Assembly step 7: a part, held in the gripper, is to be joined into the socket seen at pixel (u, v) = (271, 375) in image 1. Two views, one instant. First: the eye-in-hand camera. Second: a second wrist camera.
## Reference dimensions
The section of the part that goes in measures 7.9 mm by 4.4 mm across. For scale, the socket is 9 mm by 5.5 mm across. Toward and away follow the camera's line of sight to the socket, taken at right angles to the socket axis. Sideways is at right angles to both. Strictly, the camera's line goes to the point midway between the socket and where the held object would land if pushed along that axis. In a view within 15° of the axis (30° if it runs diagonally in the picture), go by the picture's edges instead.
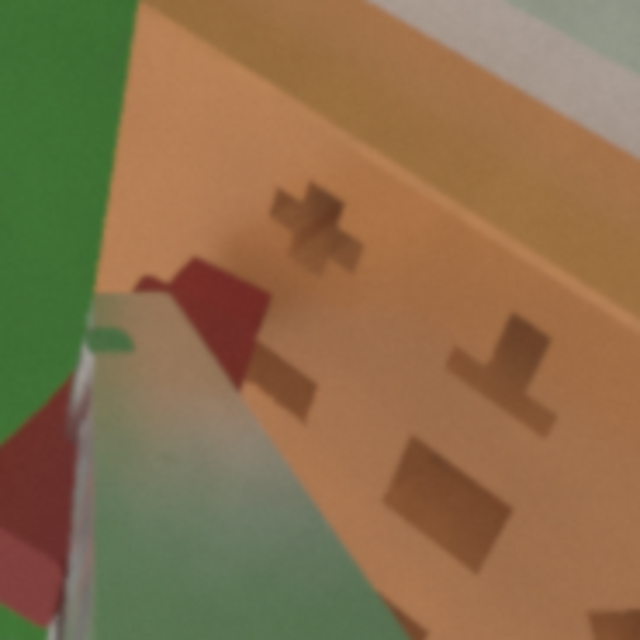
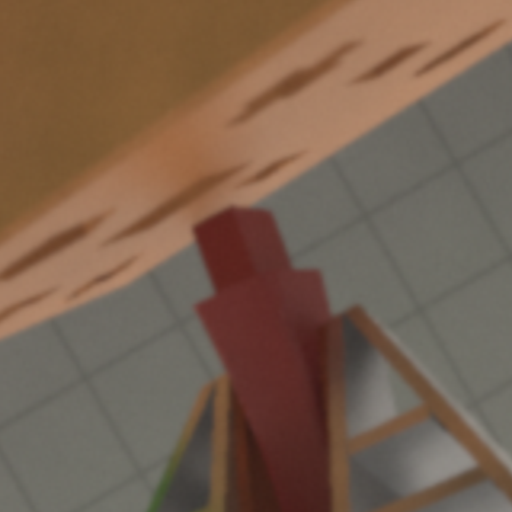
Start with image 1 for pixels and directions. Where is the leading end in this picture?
(228, 291)
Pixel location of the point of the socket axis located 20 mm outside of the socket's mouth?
(118, 495)
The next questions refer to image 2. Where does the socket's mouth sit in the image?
(266, 172)
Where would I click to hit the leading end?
(231, 217)
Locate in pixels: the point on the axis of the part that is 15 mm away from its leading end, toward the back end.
(289, 372)
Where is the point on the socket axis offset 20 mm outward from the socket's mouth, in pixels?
(387, 378)
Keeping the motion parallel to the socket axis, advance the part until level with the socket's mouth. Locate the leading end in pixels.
(224, 206)
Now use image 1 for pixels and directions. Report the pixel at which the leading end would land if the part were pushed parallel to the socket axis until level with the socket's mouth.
(236, 285)
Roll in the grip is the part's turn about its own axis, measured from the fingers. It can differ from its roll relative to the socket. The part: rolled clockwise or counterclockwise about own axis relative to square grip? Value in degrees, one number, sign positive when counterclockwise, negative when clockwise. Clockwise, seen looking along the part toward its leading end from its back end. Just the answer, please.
0
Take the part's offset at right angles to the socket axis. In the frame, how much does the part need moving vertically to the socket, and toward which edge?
8 mm, toward the bottom edge
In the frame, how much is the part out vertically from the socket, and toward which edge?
8 mm, toward the top edge
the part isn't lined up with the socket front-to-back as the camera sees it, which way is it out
forward, toward the camera
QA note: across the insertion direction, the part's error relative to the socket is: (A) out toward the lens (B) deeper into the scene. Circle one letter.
A
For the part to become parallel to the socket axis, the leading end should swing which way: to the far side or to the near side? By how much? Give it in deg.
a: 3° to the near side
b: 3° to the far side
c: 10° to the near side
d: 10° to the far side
c
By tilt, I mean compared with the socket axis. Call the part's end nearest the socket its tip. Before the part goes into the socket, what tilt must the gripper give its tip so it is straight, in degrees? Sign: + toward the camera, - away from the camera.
+10°
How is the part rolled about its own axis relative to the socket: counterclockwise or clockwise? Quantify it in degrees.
0°
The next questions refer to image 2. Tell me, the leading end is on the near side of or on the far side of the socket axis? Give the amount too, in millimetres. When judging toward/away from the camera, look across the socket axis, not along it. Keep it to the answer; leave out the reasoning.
8 mm to the far side
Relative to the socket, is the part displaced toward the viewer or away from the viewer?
Away from the viewer
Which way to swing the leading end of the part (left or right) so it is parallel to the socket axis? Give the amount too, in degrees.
9° left
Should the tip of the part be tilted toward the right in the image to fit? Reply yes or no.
no
